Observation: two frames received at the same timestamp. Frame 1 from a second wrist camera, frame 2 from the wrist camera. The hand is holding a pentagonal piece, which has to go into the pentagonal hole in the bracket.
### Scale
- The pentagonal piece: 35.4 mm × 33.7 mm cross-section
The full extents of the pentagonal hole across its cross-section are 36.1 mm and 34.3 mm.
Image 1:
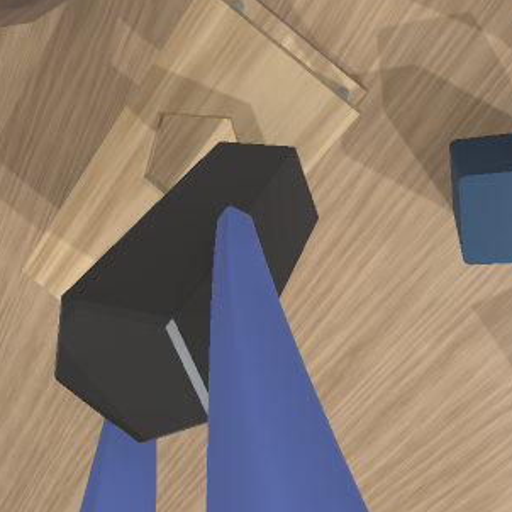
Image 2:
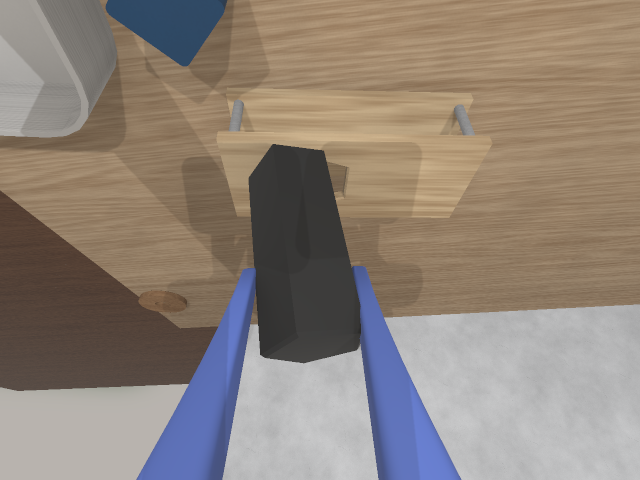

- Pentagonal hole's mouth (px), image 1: [194, 165]
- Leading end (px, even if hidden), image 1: [259, 191]
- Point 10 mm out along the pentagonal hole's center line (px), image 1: [184, 175]
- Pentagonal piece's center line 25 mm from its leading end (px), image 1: [229, 233]
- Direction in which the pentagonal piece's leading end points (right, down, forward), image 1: [0.38, -0.47, 0.80]
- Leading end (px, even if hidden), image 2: [290, 170]
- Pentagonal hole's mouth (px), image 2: [315, 183]
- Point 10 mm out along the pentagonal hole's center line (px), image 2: [315, 198]
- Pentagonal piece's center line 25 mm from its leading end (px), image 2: [297, 215]
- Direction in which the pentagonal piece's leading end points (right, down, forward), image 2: [-0.16, -0.84, 0.52]
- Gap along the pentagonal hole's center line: 0.0110 m
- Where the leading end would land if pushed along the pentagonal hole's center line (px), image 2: [290, 153]
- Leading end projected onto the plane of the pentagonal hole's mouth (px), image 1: [267, 179]
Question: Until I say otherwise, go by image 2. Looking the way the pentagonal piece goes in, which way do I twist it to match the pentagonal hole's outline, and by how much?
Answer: Clockwise, 2°
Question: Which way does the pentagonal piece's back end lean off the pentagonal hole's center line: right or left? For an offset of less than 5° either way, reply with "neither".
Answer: Right
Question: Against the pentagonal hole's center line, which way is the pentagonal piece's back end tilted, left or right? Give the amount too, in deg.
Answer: 8° right
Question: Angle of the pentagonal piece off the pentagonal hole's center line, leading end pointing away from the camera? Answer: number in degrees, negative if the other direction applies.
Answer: -1
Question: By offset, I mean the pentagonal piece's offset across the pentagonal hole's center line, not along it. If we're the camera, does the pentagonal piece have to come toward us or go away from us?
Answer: away from us
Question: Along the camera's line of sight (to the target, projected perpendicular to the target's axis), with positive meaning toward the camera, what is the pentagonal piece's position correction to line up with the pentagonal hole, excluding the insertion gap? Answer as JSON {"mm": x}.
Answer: {"mm": -20.1}
